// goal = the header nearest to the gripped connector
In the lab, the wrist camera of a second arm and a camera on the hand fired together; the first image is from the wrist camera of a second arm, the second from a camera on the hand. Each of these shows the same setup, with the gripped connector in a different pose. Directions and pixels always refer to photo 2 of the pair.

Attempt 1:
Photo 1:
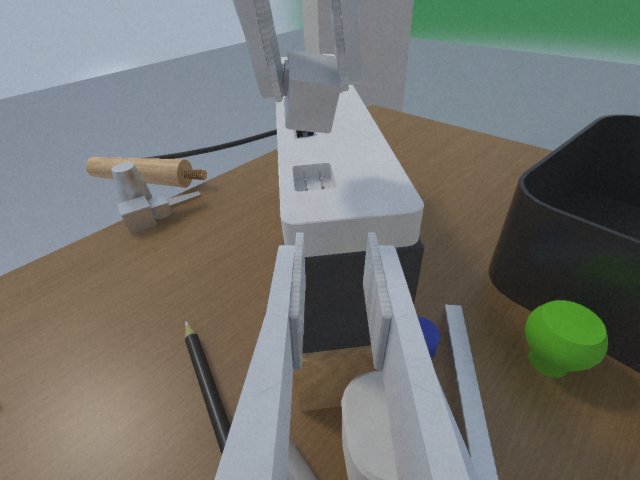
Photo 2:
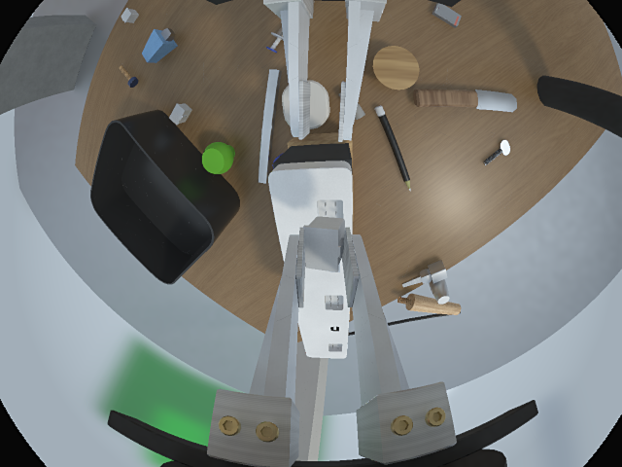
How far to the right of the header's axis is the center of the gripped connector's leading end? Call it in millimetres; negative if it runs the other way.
0.9

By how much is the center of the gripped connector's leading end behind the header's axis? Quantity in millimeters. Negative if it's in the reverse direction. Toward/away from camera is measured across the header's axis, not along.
-1.5

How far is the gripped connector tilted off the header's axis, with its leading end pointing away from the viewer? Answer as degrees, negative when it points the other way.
8

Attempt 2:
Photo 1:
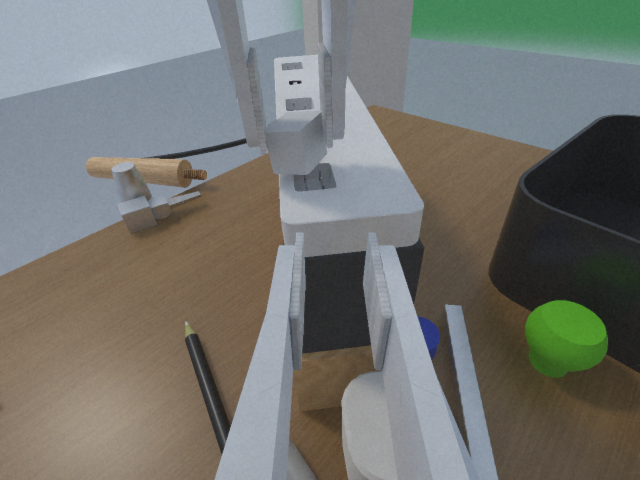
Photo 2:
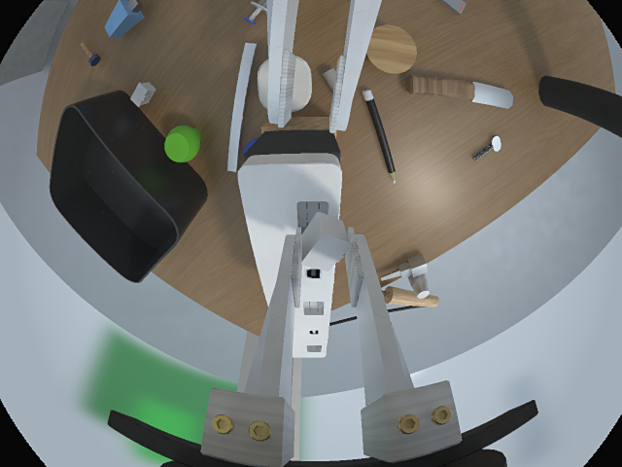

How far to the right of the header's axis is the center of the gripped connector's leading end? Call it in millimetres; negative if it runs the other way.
3.8

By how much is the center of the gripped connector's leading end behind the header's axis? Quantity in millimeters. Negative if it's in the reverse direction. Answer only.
4.0

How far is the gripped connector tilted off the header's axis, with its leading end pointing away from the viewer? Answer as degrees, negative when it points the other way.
-5
